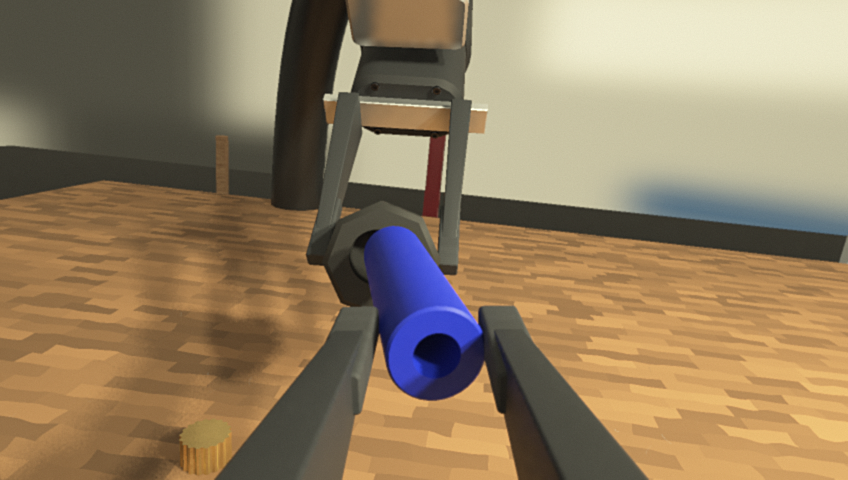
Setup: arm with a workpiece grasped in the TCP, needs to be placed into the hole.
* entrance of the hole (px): [377, 257]
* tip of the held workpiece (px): [393, 255]
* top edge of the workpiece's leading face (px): [393, 226]
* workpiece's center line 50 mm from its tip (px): [413, 301]
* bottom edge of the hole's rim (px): [377, 285]
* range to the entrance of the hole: 20.2 cm
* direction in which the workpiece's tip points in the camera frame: [-0.17, -0.23, 0.96]
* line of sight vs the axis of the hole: 7 deg
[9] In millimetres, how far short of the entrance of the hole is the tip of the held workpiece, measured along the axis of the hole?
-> Unclear when looking along the axis: probably 4 to 26 mm. A side view would settle it.
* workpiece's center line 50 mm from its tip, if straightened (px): [391, 275]
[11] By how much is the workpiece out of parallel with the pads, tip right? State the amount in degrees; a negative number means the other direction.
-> -10
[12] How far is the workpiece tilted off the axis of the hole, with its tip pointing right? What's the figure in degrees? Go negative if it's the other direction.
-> -7
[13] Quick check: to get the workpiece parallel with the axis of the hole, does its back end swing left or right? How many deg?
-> left, 7 deg
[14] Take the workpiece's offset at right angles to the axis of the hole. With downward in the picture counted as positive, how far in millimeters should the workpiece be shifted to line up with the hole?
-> +2 mm
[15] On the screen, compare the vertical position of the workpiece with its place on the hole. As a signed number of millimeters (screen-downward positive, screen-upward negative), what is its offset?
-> -2 mm
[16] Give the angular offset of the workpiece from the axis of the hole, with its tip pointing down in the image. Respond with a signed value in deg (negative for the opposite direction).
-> -8
